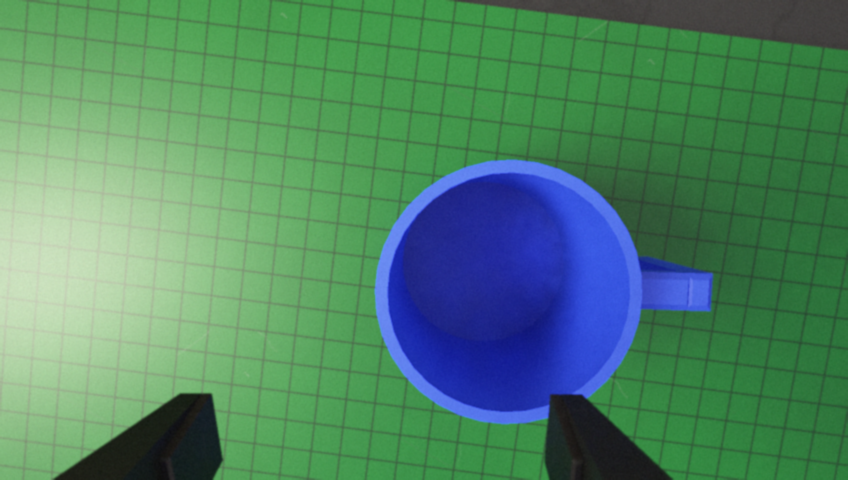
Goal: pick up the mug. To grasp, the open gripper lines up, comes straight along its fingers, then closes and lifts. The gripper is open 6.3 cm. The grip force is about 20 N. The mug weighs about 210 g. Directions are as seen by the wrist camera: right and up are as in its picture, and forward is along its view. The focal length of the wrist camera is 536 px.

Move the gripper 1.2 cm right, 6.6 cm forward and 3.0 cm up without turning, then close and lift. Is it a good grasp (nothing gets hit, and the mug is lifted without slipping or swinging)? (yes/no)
yes

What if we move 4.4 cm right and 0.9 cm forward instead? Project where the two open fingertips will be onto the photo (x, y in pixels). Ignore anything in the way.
[443, 412] and [748, 413]
